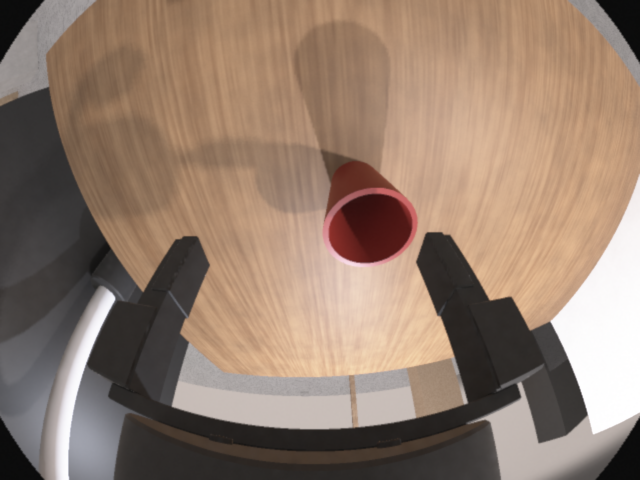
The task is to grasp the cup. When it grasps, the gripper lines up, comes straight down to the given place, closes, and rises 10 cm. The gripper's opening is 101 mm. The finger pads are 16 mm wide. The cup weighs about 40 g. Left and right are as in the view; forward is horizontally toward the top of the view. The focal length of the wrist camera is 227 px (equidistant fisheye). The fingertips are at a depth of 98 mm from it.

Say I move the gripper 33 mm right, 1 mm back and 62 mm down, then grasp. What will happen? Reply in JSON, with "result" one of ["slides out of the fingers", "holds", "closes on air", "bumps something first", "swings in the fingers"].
{"result": "holds"}
